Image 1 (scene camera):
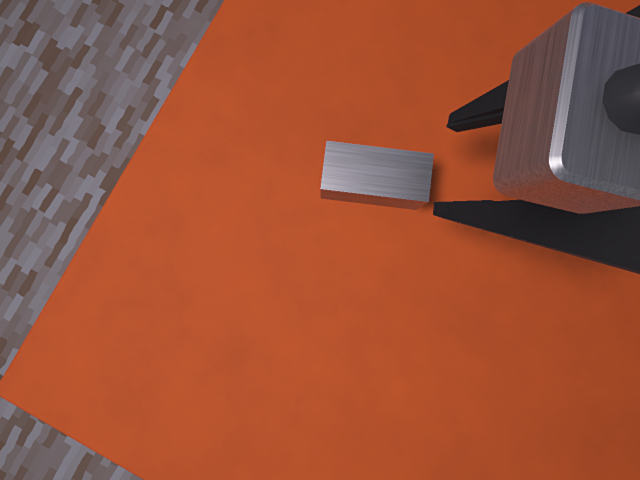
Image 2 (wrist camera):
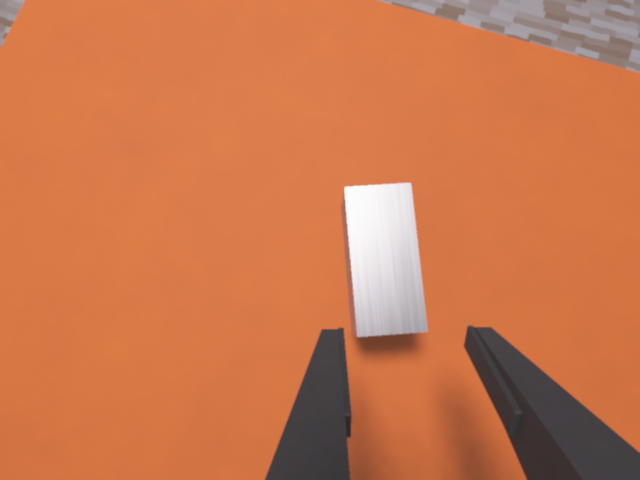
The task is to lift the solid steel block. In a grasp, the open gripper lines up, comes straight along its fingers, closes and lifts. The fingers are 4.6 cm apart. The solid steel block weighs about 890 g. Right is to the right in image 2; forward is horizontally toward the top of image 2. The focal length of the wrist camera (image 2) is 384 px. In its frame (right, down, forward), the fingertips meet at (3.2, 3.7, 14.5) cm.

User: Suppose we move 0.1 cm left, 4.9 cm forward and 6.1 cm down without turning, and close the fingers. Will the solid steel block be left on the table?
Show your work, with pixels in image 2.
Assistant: Open fingertips: (335, 237) and (417, 236)
Their height above the table: 2.7 cm
Way in: clear.
The fingers overlap it by 2.1 cm from their tips.
Width at the pads: 3.6 cm
Once gripped, the pads press on it head-on.
Weight: about 890 g
Center of mass: (379, 261)
The pads can hold that.
Answer: No

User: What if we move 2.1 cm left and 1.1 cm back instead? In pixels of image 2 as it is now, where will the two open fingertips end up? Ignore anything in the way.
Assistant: (289, 368) and (411, 366)

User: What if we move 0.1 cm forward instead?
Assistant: (343, 334) and (464, 333)
